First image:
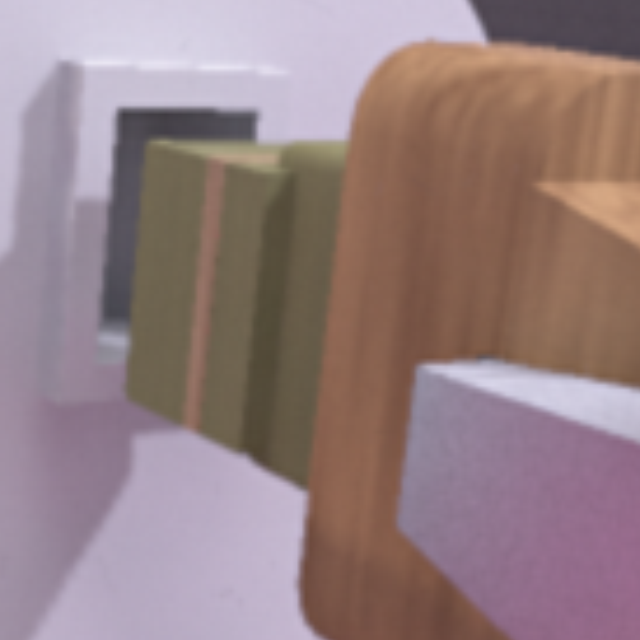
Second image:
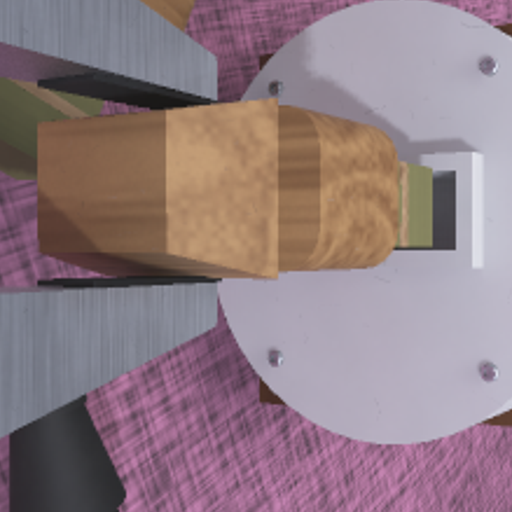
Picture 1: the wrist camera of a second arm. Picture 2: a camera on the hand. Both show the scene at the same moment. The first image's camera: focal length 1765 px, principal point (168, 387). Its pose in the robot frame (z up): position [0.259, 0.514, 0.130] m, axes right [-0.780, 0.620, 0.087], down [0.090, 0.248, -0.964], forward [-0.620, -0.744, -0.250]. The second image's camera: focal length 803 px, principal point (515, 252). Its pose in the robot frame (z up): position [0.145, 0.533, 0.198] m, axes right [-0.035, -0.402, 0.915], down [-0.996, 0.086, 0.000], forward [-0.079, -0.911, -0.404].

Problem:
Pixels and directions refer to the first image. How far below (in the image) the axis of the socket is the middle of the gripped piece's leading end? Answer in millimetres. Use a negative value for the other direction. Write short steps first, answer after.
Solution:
Leading end at (201, 267), socket at (178, 236)
Gap along the axis ≈ 5.3 mm
Pushed straight in, it lands at (173, 257)
Its miss has a component of 21.6 px down in the image
Scale that way ≈ 9.41 px/mm
Offset = 21.6 / 9.41 = 2.3 mm
Answer: 2.3
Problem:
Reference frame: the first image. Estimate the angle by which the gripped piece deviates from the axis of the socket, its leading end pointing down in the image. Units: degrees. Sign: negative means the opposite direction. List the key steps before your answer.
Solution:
Leading end at (201, 267)
30 mm back along its center line: (389, 335)
If it were straight, that would be at (388, 333)
The difference has a component of 1.1 px down in the image
At about 11.04 px/mm, that's 1.1 / 11.04 = 0.1 mm
Its back end leans asin(0.1 / 30) = 0° that way
Answer: 0
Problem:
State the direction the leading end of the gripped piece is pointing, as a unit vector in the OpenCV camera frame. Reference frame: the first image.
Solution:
[-0.55, -0.26, 0.79]
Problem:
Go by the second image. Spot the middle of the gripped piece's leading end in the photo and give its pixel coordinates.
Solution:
(384, 208)
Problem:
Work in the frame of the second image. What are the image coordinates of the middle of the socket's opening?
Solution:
(405, 211)
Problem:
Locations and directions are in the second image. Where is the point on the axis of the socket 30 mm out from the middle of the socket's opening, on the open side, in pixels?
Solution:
(326, 204)
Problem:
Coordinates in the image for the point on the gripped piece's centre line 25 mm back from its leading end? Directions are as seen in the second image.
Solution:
(315, 203)
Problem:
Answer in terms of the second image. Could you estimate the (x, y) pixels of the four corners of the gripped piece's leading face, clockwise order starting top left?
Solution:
(339, 174), (432, 170), (432, 244), (339, 245)
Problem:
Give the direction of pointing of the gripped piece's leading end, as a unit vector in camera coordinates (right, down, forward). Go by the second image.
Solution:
[0.41, 0.00, 0.91]
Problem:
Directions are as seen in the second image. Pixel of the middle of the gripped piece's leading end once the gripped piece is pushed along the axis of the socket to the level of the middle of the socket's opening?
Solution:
(396, 209)
